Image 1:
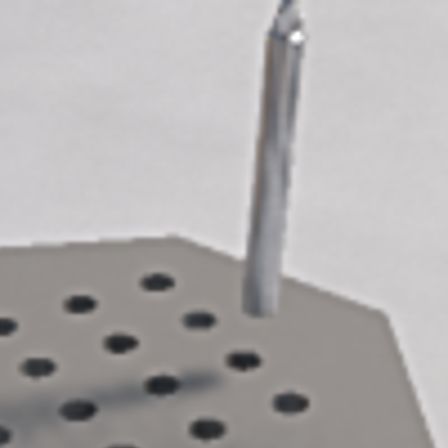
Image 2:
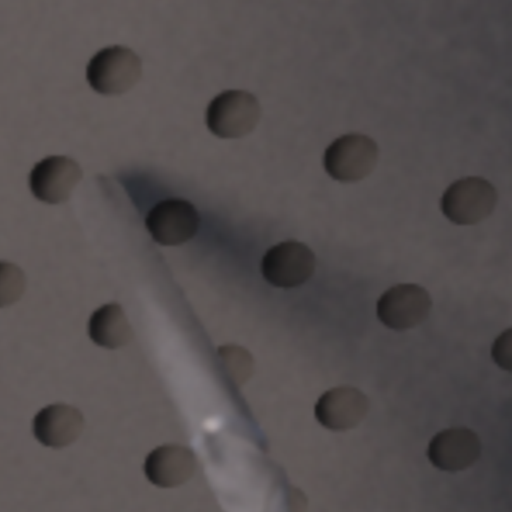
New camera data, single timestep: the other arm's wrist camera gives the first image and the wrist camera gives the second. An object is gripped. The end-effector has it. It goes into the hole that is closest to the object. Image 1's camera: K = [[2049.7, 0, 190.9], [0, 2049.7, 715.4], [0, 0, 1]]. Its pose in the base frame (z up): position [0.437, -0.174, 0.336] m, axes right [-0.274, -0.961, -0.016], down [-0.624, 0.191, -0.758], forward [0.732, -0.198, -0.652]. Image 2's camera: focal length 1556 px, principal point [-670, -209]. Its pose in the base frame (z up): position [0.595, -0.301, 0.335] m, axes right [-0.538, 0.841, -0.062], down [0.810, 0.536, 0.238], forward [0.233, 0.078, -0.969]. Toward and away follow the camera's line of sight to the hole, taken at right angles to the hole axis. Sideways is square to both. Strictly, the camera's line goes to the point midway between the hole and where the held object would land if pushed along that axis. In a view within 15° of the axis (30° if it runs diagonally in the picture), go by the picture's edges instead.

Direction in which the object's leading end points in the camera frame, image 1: [-0.07, 0.83, 0.56]
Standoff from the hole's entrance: 7 mm
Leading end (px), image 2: [97, 196]
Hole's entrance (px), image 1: [242, 360]
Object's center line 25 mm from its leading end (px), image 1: [282, 67]
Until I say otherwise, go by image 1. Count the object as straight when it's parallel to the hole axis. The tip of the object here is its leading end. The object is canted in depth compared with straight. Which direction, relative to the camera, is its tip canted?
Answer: Toward the camera
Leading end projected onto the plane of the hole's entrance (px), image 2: [60, 153]
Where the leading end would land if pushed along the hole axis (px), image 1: [258, 368]
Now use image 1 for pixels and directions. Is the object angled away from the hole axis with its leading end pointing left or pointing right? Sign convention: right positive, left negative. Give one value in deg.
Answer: -5
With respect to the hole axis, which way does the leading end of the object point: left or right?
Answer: Left
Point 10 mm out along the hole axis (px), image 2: [111, 247]
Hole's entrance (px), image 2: [55, 179]
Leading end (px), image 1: [258, 311]
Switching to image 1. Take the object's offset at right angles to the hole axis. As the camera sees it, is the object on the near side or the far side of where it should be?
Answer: the near side
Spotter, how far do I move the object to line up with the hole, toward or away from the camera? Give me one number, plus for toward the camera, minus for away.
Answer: -2 mm
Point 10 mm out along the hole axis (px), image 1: [242, 275]
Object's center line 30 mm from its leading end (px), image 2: [242, 467]
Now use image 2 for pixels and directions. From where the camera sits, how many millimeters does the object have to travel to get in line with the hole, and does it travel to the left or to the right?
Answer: 2 mm, to the left
